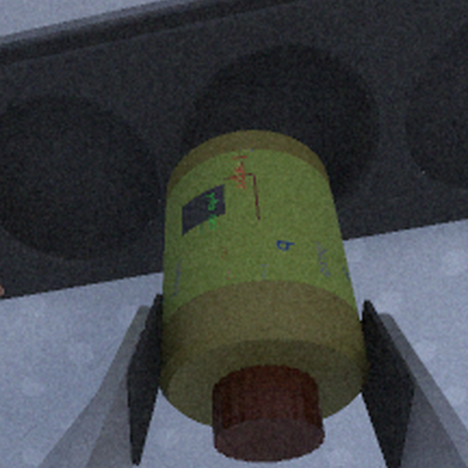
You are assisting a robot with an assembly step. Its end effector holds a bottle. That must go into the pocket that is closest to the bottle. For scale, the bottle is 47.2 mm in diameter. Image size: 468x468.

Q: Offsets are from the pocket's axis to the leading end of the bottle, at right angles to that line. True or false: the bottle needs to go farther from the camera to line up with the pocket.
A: False
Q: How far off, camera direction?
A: 6.1 mm too far from the camera.
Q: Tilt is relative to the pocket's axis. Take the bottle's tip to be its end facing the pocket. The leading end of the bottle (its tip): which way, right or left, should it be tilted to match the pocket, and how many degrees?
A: Left, 4°
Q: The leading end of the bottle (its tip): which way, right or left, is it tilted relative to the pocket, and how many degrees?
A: Right, 4°
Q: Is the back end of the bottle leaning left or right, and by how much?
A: Left, 4°
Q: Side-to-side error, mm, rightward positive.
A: -12.3 mm
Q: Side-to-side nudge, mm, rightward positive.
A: 12.3 mm
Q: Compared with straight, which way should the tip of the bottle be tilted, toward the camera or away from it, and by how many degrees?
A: Away from the camera, 11°
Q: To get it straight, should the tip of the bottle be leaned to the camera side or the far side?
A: Lean it 11° to the far side.
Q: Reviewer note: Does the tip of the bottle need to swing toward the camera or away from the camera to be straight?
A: The tip needs to swing 11° away from the camera.
